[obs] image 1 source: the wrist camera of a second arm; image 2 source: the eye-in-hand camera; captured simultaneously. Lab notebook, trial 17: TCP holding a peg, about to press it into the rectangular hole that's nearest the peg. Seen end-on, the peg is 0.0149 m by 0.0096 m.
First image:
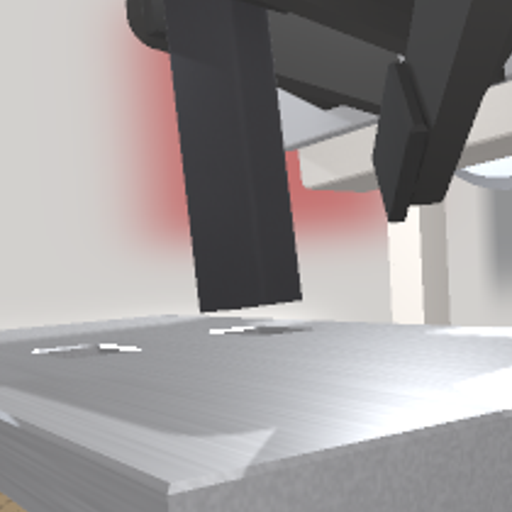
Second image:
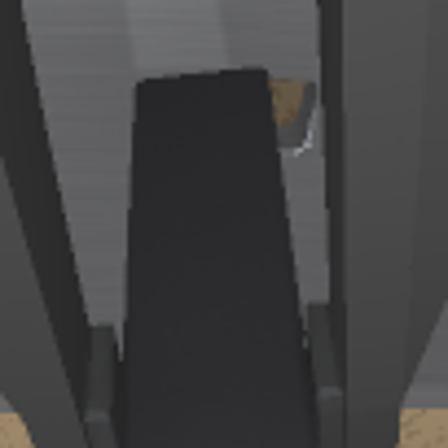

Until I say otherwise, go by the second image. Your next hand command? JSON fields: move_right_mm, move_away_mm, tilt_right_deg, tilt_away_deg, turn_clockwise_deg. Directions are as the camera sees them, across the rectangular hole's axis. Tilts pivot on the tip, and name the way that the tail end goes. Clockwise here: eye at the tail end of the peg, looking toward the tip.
{"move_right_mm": 4.7, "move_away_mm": 4.4, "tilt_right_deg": 5, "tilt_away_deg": 1, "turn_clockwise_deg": 13}
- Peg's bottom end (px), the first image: (250, 306)
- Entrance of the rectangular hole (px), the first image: (259, 330)
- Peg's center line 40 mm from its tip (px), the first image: (220, 57)
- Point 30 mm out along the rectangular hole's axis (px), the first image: (247, 129)
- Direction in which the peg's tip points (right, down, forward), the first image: [0.12, 0.99, -0.01]
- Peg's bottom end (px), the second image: (205, 108)
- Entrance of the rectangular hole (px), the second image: (249, 115)
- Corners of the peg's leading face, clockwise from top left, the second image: (133, 80), (268, 65), (274, 136), (145, 150)
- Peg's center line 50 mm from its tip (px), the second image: (220, 420)
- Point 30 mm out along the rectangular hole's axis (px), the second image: (293, 268)
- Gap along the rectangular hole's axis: 3.3 mm
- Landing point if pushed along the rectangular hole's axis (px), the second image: (201, 94)
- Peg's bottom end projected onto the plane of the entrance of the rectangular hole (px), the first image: (251, 327)
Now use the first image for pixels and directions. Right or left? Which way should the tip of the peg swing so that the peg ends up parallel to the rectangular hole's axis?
Left
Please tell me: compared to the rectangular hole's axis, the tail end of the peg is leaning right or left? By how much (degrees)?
Left, 3 degrees
